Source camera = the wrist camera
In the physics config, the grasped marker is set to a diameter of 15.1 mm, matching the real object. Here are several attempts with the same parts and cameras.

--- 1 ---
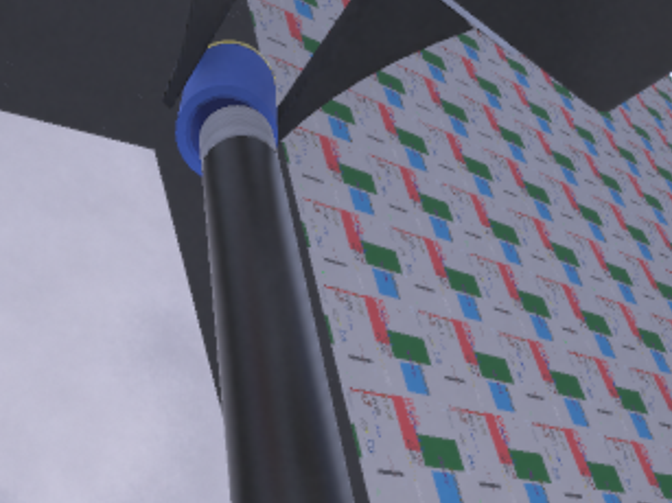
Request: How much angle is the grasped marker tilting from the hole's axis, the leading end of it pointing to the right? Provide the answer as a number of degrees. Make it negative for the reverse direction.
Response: -6

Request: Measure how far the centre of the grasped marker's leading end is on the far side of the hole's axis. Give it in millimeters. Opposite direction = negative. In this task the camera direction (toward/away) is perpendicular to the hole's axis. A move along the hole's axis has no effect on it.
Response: -2.6

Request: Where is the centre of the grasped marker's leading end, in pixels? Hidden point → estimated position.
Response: [236, 138]

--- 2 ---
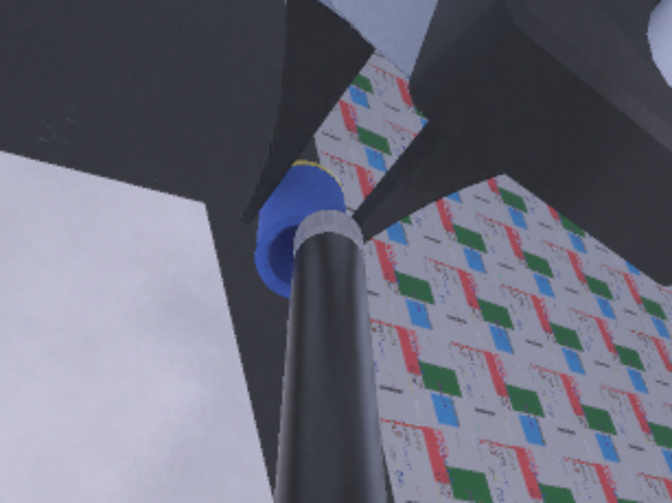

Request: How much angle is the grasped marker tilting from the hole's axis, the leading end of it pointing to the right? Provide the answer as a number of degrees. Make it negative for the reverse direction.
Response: 1

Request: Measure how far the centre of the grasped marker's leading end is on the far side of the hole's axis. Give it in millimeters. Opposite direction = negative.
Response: -5.2

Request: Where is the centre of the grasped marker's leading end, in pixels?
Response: [328, 239]

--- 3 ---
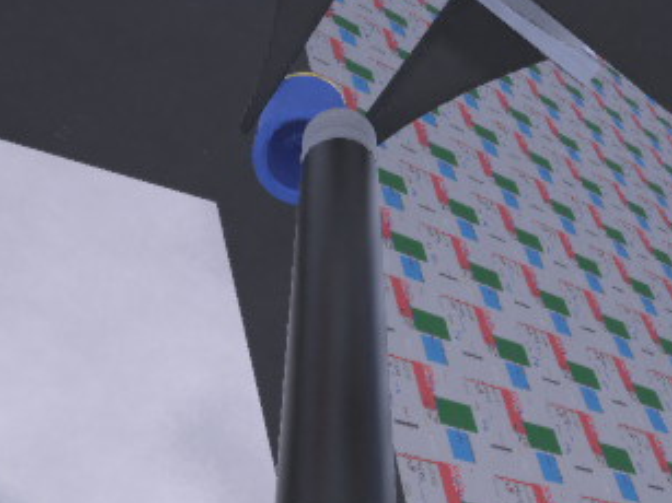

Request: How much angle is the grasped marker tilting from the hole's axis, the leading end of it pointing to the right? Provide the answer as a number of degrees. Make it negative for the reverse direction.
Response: 1

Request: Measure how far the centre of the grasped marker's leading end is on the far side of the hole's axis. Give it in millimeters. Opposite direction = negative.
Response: -6.6

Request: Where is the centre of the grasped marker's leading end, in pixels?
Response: [339, 140]

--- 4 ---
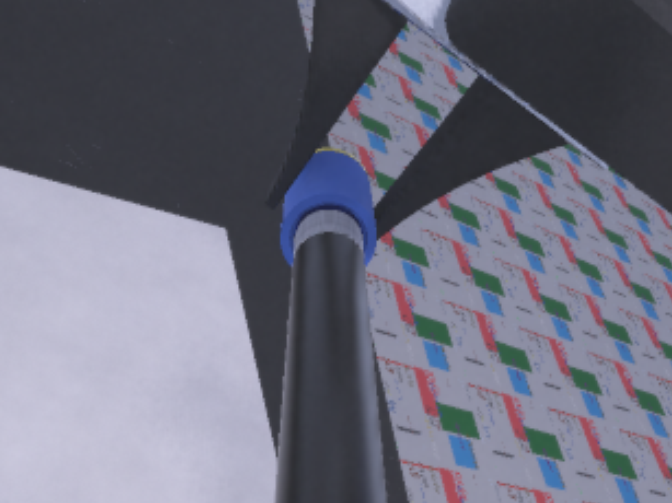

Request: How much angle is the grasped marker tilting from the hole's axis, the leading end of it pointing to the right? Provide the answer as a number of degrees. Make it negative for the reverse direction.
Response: 0

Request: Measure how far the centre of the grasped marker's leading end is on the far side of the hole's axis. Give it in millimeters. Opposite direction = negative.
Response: 0.0

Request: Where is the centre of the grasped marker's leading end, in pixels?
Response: [328, 239]

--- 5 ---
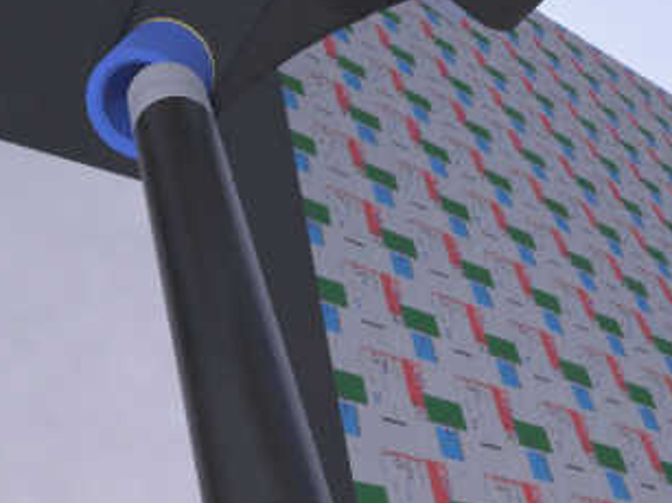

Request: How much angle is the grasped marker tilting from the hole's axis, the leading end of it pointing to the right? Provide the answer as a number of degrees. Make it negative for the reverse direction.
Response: -14

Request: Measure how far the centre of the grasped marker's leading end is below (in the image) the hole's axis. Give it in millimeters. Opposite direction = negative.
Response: -2.4

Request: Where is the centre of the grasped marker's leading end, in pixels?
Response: [166, 96]

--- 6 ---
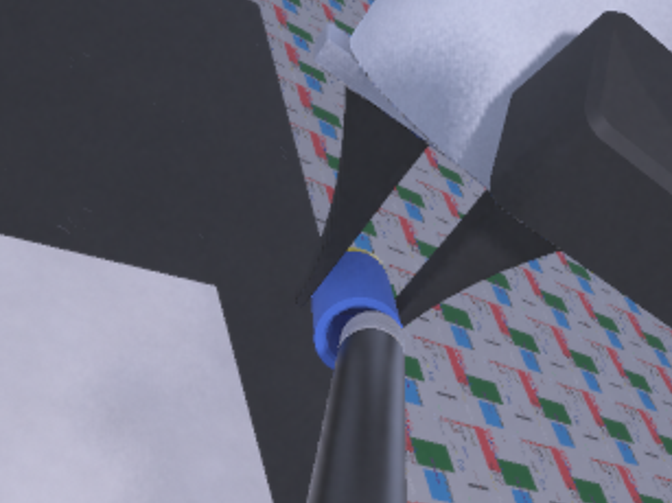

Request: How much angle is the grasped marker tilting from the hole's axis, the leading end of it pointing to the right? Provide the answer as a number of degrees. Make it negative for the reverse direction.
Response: 5

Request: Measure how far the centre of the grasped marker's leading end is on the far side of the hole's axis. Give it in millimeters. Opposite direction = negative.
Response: -1.8

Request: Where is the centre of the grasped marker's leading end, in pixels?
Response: [372, 340]

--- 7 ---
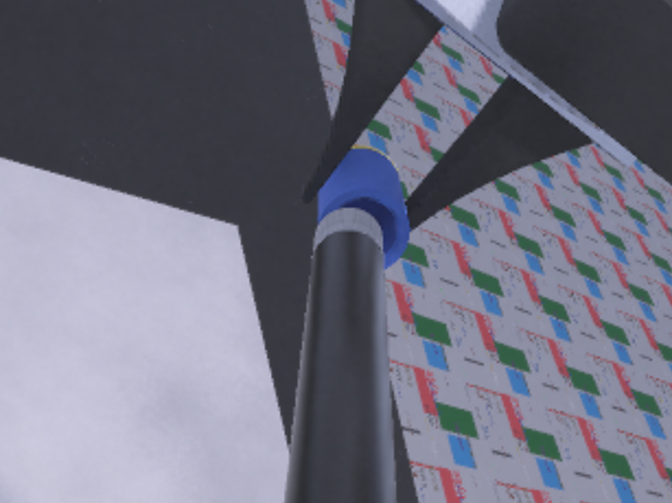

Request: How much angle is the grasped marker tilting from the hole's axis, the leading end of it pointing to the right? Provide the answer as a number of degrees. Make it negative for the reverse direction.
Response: 2

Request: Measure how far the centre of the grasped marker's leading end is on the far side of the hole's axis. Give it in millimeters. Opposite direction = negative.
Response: -3.0

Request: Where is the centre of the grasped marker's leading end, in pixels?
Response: [348, 238]

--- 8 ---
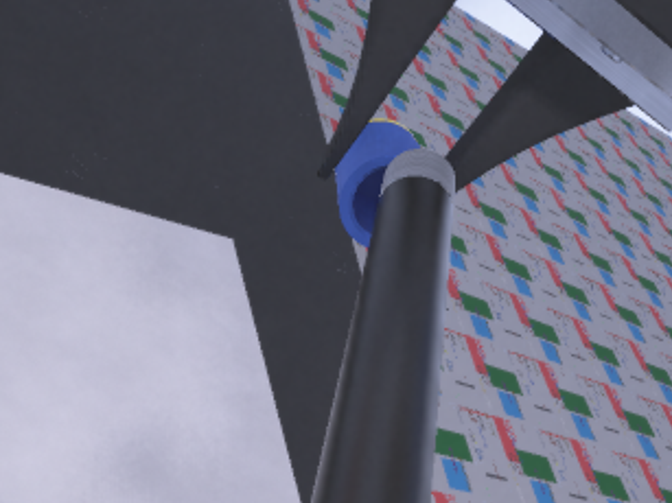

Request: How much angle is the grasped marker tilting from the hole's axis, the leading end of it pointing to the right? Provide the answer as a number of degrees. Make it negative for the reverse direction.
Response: 12

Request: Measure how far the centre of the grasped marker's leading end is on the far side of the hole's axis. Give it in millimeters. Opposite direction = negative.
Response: -3.5

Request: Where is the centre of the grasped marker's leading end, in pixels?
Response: [419, 180]
